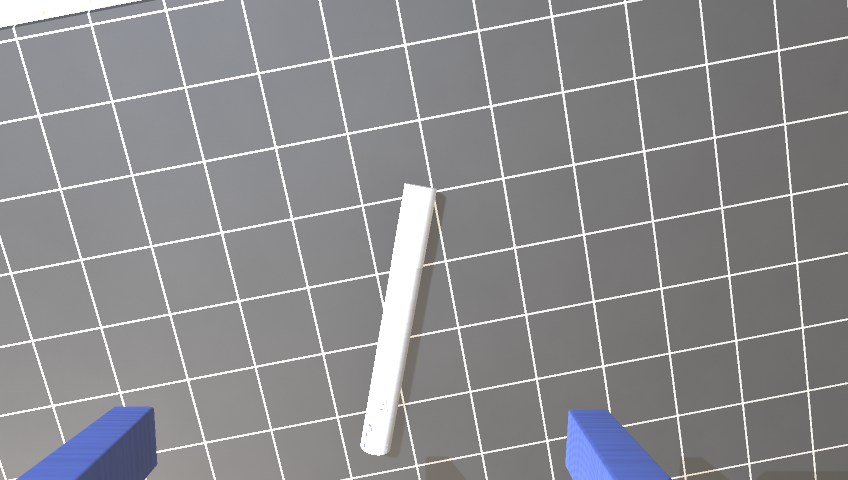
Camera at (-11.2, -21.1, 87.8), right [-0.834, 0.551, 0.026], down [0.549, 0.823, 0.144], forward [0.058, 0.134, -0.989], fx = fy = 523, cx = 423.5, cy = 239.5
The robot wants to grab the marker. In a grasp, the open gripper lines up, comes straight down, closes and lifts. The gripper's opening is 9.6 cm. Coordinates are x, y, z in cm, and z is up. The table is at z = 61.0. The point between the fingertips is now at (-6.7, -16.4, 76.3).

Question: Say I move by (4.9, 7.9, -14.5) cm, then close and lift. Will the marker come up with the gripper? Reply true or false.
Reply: false
